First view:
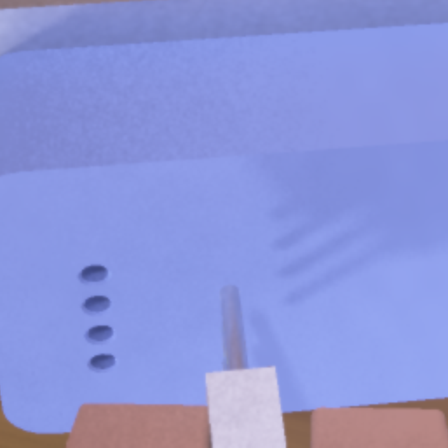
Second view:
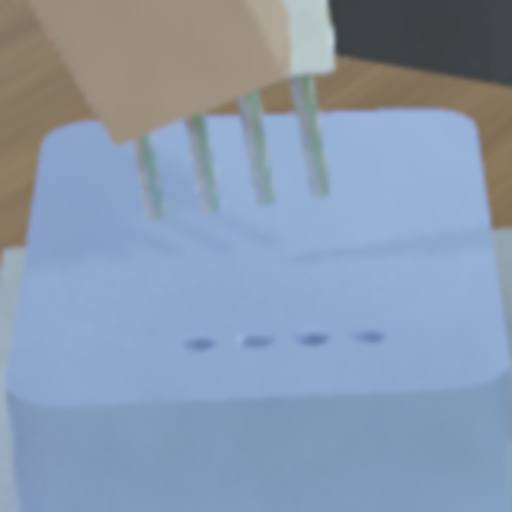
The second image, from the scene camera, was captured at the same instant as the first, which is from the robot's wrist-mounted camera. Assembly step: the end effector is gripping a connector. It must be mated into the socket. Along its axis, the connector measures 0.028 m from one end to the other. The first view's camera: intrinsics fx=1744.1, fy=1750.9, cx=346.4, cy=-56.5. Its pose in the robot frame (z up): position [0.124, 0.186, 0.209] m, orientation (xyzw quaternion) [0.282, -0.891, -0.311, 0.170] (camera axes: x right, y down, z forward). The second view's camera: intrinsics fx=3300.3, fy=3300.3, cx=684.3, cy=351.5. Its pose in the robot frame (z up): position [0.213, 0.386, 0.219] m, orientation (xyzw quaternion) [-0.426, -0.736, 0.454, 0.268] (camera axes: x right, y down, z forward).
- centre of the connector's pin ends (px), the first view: [230, 344]
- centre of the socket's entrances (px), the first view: [99, 320]
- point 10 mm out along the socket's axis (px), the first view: [102, 437]
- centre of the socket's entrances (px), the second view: [284, 338]
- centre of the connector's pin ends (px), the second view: [239, 205]
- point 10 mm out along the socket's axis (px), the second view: [276, 190]
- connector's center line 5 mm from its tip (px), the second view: [226, 133]
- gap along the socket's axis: 5 mm
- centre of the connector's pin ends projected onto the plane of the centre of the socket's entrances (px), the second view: [243, 276]
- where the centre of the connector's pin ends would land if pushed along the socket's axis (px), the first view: [225, 288]

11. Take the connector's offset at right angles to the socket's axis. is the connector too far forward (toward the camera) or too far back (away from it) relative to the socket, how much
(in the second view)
too far back, 9 mm

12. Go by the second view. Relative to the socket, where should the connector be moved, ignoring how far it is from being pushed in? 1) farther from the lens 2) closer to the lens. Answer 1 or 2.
2

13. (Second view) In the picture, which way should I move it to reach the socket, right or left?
right

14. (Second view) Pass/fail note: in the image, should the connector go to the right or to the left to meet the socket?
To the right
